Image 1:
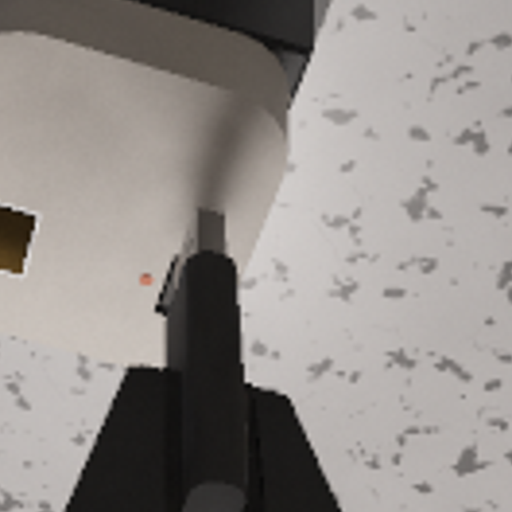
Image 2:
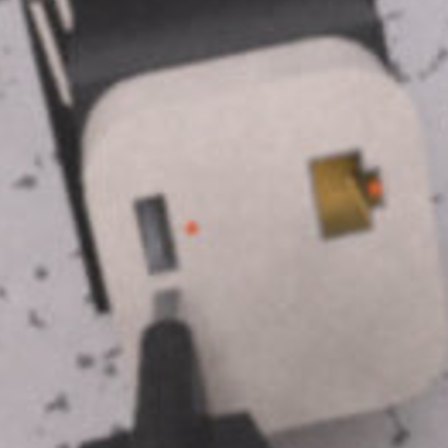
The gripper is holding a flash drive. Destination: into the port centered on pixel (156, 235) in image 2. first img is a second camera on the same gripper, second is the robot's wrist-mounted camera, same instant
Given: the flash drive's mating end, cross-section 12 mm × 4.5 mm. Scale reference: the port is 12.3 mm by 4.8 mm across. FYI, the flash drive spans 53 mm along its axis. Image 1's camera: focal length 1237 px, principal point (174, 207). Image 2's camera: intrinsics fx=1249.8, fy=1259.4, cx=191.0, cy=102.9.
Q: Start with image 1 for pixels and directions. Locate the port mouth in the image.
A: (178, 288)
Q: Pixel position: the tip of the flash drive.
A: (199, 241)
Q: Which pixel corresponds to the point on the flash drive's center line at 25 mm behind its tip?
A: (202, 357)
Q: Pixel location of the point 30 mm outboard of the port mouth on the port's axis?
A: (158, 427)
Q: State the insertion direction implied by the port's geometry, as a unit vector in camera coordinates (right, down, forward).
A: [0.09, -0.58, 0.81]
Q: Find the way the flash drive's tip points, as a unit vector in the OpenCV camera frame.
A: [0.00, -0.58, 0.81]
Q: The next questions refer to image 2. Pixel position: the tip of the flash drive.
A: (175, 324)
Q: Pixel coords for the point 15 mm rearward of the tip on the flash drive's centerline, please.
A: (174, 380)
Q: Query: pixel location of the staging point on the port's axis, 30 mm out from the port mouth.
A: (169, 332)
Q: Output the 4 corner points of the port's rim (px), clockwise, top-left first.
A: (131, 199), (164, 192), (180, 269), (149, 276)
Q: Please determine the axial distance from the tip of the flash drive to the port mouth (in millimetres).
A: 4
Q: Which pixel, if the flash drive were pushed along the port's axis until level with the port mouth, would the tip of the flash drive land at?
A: (174, 312)
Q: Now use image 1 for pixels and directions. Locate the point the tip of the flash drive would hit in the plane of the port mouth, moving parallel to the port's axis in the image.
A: (201, 225)
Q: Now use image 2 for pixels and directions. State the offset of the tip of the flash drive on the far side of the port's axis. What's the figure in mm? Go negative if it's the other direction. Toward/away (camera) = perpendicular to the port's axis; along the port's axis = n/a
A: +13
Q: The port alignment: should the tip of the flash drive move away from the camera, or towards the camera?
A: Towards
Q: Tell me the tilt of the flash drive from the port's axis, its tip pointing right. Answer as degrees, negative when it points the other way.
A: +4.9
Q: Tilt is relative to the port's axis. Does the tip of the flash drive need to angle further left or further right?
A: Further left
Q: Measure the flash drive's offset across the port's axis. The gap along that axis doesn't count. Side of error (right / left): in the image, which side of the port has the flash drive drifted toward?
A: Right
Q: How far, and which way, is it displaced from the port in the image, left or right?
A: 1 mm right
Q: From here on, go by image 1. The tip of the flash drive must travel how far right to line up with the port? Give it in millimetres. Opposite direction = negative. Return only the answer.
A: -2
